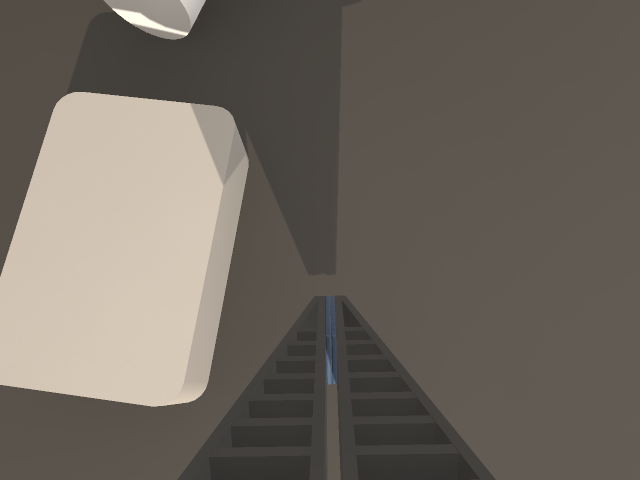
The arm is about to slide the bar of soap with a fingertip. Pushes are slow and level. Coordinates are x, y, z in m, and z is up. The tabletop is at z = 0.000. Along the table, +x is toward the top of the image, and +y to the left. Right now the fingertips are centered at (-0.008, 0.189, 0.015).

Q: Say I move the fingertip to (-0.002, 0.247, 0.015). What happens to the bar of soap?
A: It slides, and turns clockwise by about 20° (seen from above).
